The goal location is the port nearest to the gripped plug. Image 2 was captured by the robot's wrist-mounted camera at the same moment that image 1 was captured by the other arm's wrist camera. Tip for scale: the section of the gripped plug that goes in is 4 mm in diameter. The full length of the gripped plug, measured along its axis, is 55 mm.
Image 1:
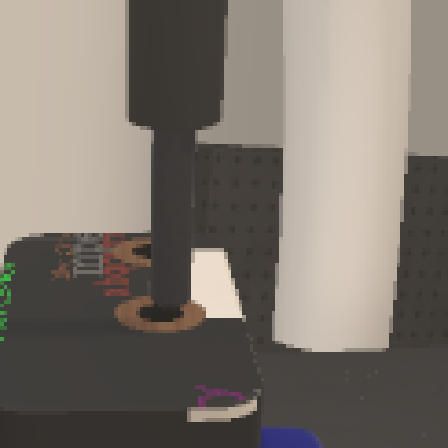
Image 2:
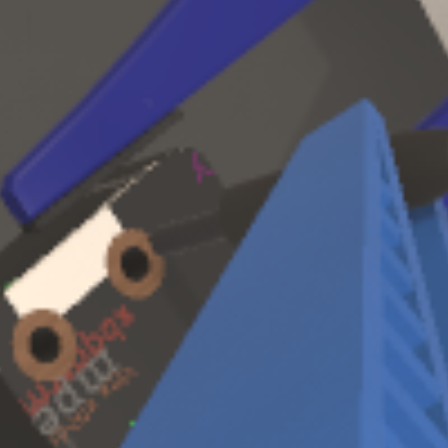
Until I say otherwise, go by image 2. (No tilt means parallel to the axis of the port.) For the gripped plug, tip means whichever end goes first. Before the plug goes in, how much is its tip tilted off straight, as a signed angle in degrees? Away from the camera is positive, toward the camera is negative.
-2°
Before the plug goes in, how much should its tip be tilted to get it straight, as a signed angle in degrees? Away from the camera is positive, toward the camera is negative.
+2°
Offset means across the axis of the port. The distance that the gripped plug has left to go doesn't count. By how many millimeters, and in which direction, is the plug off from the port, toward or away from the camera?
2.8 mm away from the camera
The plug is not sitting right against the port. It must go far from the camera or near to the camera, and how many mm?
Near to the camera, by 2.8 mm.
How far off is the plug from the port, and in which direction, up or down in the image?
2.0 mm up
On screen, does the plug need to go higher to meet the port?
No
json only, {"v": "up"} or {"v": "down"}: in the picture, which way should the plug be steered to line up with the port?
{"v": "down"}
